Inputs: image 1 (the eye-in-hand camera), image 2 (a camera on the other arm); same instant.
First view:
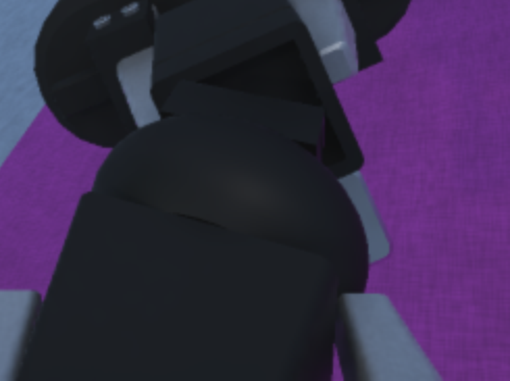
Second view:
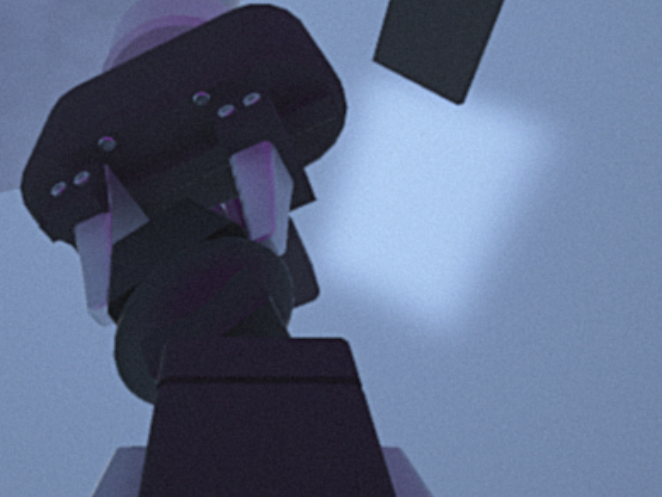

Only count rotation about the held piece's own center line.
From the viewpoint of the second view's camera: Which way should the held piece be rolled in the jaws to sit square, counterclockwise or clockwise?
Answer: Counterclockwise
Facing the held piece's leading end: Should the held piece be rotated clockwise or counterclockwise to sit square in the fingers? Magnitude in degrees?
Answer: Counterclockwise, 3 degrees
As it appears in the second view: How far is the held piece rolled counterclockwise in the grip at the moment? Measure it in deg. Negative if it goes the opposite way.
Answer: -3
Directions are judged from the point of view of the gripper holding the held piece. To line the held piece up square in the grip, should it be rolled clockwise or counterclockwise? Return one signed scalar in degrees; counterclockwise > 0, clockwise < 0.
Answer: -3
